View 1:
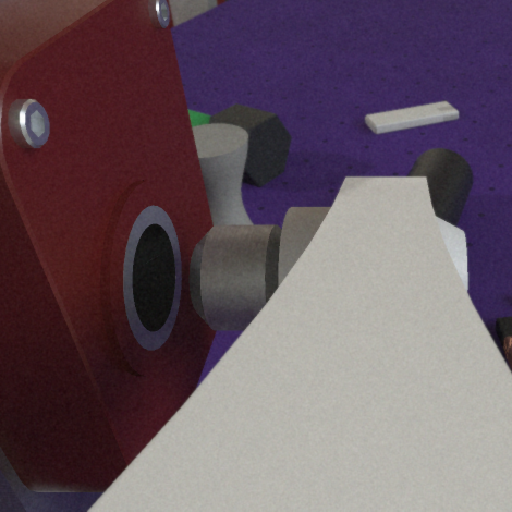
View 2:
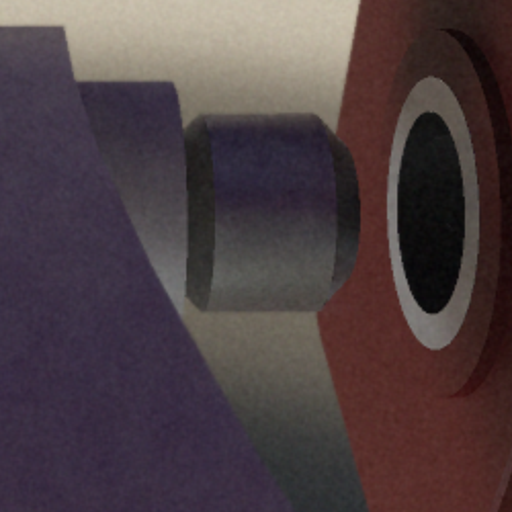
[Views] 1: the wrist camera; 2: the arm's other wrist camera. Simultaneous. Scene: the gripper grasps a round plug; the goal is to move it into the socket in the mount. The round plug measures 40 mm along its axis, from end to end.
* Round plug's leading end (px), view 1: (202, 277)
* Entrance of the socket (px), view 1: (155, 277)
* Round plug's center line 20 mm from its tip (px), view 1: (331, 277)
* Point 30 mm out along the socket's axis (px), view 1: (350, 277)
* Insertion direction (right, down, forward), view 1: [-1.00, 0.00, 0.00]
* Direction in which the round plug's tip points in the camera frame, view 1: [-1.00, 0.01, 0.00]
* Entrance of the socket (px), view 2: (428, 212)
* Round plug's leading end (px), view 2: (341, 212)
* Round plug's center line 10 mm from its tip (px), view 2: (219, 212)
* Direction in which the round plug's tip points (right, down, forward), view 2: [1.00, 0.00, 0.00]
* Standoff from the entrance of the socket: 7.2 mm
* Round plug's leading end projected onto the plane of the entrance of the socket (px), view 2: (428, 211)
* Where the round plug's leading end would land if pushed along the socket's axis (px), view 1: (155, 277)
